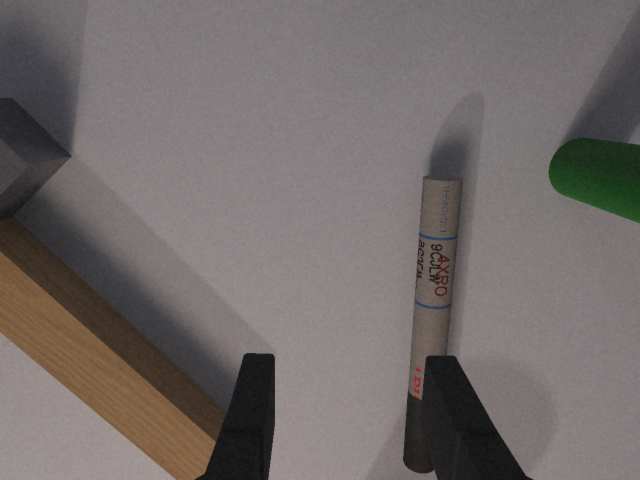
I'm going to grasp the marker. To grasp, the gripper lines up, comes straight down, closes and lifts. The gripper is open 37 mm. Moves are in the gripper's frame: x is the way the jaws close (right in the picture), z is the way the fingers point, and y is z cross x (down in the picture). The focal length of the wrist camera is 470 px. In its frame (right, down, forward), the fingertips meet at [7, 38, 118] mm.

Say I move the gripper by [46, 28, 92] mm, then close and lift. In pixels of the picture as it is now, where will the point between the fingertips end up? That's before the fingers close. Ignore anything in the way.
[432, 326]

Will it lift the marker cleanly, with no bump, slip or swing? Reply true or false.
true

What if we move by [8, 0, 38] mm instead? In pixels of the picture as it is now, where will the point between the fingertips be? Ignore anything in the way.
[365, 323]

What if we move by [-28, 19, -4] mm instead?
[238, 462]

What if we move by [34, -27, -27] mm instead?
[552, 350]

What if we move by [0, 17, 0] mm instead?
[346, 447]

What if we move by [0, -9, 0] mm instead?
[350, 359]

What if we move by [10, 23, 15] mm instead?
[377, 428]

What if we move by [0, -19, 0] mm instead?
[351, 320]
